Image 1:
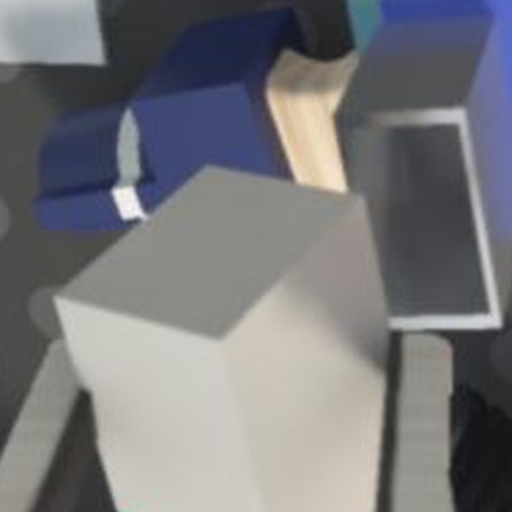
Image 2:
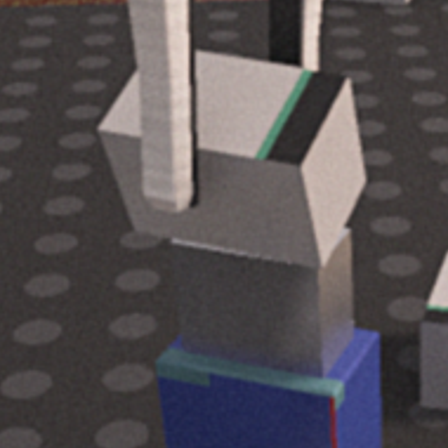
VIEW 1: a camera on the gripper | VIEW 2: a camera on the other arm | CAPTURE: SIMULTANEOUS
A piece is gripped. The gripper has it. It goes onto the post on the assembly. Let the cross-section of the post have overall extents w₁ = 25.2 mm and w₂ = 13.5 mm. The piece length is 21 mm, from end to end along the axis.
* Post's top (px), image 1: (417, 223)
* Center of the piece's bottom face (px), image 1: (315, 311)
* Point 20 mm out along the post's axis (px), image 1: (372, 352)
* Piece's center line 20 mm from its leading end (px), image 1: (181, 457)
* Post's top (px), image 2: (261, 235)
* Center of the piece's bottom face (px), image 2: (252, 207)
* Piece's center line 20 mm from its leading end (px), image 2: (225, 107)
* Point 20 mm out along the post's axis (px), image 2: (253, 118)
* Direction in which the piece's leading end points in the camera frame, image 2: [0.05, 0.61, 0.79]
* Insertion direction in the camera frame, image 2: [-0.02, 0.84, 0.54]
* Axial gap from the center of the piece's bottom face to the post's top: 10 mm
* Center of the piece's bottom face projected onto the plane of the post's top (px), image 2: (256, 263)
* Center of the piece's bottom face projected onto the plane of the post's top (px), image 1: (340, 252)
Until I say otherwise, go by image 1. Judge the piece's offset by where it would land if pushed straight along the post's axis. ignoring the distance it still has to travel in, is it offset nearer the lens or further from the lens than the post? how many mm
further from the lens, 7 mm
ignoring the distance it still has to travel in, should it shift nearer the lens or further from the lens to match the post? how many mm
nearer the lens, 7 mm
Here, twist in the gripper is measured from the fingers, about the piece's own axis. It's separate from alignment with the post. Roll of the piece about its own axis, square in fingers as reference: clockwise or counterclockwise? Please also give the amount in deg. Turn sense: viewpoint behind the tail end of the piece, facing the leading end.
Counterclockwise, 10°
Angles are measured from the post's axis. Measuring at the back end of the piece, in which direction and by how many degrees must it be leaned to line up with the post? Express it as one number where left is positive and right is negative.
-17°
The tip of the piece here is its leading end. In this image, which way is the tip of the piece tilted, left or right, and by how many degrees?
Right, 17 degrees
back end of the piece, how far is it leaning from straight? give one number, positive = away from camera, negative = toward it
+11°
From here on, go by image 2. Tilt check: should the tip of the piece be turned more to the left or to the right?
left
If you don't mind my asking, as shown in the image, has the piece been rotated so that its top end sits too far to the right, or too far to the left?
Its top end sits 7° too far to the left.
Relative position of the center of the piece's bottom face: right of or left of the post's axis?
Left
